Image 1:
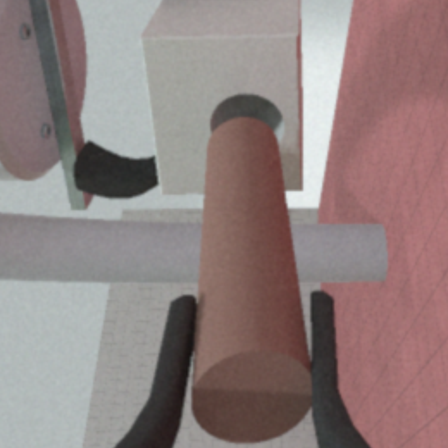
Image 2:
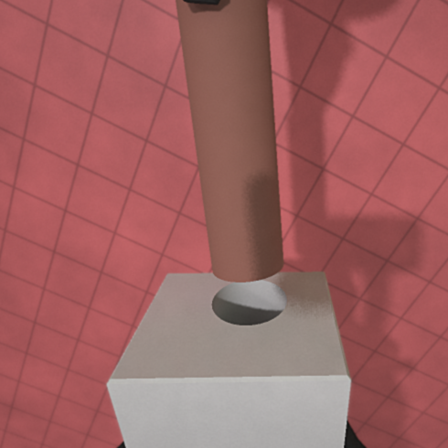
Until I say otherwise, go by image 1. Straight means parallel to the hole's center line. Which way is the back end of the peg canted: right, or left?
It's canted right.
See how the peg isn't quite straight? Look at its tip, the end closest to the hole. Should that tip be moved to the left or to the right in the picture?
Right
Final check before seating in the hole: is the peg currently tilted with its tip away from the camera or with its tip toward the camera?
It is tilted with its tip 4° away from the camera.
